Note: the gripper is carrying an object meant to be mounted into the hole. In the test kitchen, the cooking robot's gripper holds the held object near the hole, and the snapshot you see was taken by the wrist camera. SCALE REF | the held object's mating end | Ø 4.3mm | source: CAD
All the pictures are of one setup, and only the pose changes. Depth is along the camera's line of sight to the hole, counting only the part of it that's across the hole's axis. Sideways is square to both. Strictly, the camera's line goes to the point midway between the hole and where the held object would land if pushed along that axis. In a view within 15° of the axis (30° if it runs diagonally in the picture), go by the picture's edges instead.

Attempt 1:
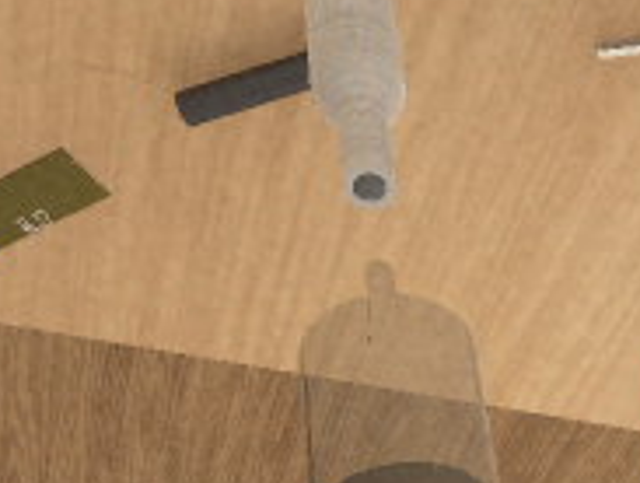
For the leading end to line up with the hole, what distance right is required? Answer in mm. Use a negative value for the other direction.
0
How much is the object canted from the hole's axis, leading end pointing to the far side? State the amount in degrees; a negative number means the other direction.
0
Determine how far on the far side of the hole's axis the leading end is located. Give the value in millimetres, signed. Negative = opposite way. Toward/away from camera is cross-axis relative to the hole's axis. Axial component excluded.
0
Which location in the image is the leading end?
(378, 270)
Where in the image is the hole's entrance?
(370, 187)
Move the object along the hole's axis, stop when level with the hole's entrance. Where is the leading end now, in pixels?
(369, 188)

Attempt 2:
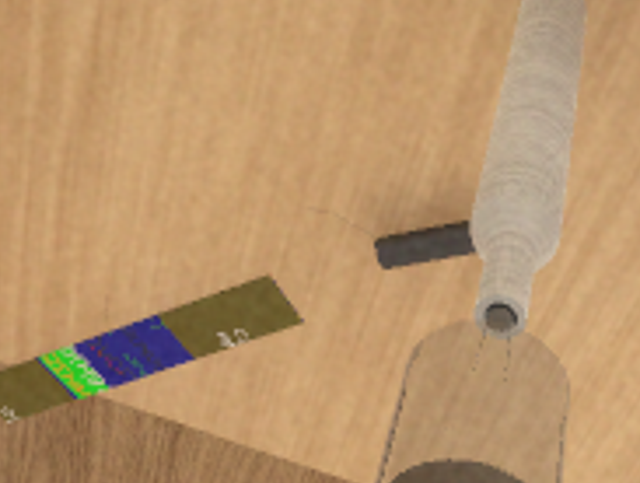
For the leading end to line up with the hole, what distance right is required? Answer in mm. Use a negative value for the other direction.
0
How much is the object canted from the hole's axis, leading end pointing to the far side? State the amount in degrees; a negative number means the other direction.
0
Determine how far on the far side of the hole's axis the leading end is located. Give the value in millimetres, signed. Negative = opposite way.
0
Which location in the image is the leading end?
(500, 318)
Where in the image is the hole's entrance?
(500, 317)
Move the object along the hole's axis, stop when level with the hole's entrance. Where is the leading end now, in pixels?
(500, 317)

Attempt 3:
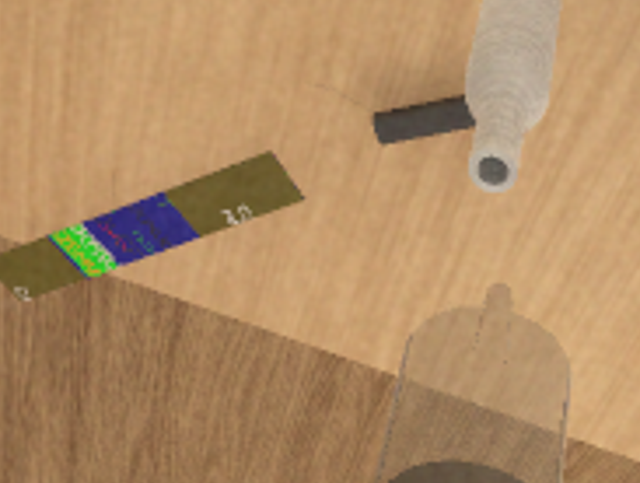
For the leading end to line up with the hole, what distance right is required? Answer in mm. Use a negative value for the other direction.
-4
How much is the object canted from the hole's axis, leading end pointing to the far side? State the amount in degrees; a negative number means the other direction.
0
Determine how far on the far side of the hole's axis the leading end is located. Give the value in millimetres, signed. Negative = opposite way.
1
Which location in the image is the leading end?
(500, 293)
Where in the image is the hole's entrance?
(492, 170)
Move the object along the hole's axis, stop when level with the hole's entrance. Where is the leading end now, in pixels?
(517, 180)

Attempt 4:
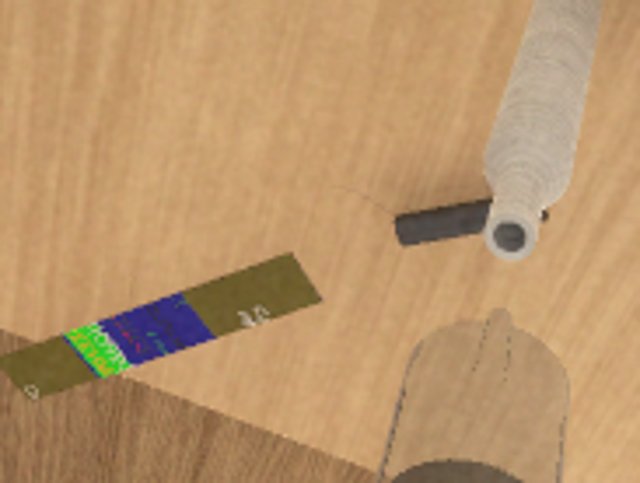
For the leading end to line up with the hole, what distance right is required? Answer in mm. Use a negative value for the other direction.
-1
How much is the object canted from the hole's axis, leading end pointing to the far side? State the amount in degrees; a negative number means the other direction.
-2
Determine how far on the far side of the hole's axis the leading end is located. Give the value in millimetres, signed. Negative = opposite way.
6
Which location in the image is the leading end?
(500, 318)
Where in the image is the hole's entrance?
(509, 237)
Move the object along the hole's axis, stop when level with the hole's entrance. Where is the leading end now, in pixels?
(510, 277)

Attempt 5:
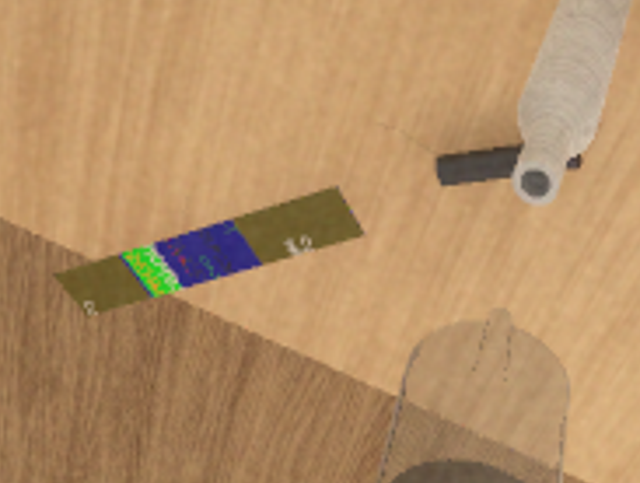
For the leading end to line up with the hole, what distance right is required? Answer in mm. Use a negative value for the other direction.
-1
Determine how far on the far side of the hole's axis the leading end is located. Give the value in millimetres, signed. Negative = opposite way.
4
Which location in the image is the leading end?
(500, 318)
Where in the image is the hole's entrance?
(535, 183)
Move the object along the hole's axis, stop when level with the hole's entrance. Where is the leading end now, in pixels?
(536, 206)

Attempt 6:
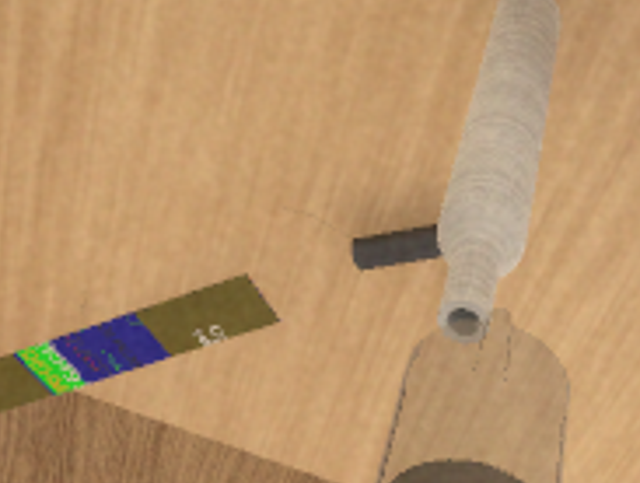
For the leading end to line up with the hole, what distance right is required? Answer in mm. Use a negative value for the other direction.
-5
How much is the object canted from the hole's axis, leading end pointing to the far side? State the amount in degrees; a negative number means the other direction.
0
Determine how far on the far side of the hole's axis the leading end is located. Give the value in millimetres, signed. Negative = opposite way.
-3
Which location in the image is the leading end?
(500, 318)
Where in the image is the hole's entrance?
(463, 322)
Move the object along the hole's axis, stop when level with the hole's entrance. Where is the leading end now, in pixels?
(501, 310)

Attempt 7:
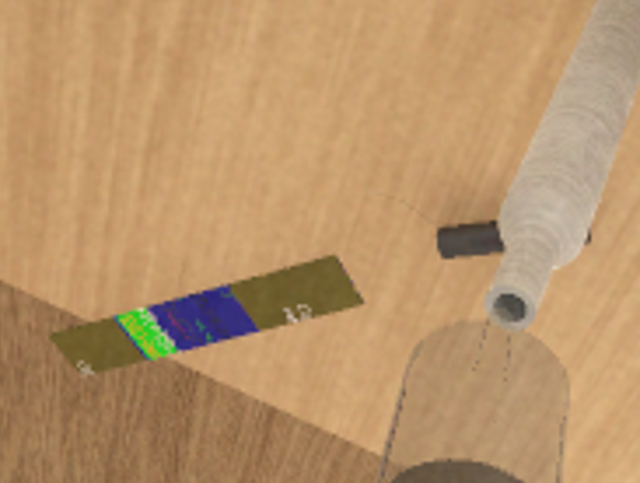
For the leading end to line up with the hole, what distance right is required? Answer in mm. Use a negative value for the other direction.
1
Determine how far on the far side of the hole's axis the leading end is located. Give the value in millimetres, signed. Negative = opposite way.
1
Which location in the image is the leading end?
(500, 318)
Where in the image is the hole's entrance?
(510, 308)
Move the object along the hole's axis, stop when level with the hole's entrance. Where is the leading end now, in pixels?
(503, 309)

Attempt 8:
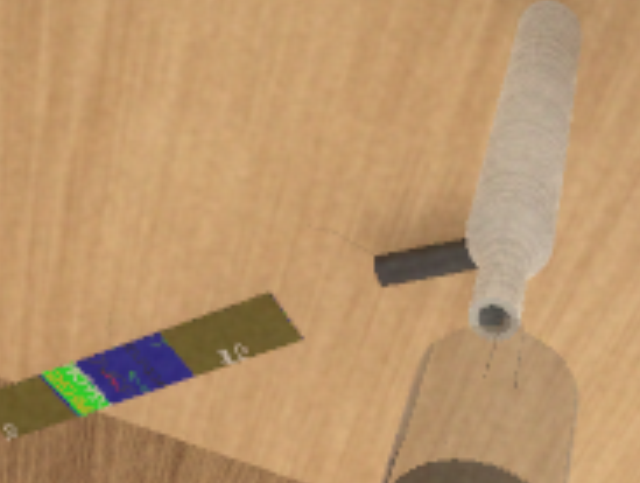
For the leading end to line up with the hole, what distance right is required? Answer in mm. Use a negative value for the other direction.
-3
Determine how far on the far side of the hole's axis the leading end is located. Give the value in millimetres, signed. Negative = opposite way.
-1
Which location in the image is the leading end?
(511, 327)
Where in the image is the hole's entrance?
(494, 319)
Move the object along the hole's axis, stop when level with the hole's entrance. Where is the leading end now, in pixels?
(513, 316)
